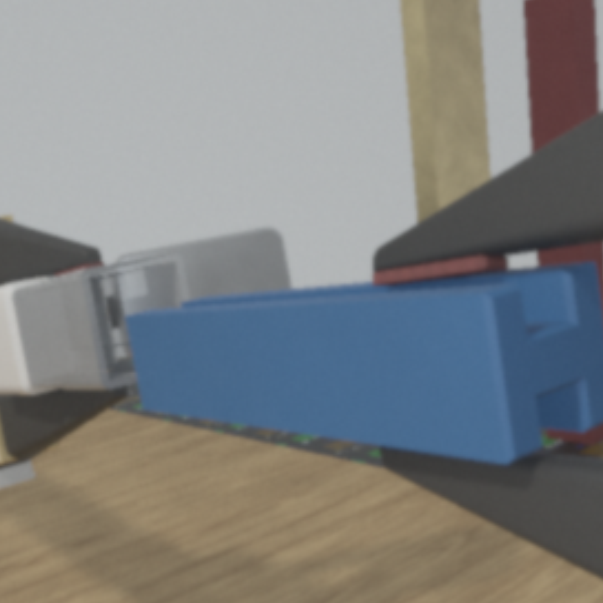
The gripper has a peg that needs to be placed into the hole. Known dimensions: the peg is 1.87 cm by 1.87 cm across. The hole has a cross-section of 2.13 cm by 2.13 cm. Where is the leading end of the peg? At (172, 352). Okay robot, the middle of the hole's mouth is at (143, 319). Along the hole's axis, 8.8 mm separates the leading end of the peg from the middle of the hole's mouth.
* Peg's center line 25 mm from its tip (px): (249, 353)
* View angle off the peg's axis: 31 deg
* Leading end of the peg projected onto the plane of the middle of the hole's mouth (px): (149, 353)
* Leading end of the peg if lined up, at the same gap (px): (166, 316)
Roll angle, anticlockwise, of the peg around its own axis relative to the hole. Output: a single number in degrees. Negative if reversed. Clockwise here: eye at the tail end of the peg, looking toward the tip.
1
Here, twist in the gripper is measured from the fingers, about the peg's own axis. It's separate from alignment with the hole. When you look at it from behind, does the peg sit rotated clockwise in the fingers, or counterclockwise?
counterclockwise
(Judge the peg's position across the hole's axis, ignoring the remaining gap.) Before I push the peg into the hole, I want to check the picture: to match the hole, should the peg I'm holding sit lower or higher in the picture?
higher
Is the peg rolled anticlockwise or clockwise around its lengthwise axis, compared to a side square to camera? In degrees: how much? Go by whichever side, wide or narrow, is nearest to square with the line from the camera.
Anticlockwise, 14 deg
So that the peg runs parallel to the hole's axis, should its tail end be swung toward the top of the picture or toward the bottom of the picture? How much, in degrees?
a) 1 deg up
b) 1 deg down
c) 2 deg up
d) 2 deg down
c
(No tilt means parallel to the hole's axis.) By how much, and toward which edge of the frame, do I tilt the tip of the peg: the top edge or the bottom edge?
2° toward the bottom edge
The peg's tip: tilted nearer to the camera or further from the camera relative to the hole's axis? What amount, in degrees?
Further, 2 deg
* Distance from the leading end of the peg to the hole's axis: 7.3 mm
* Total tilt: 3 deg
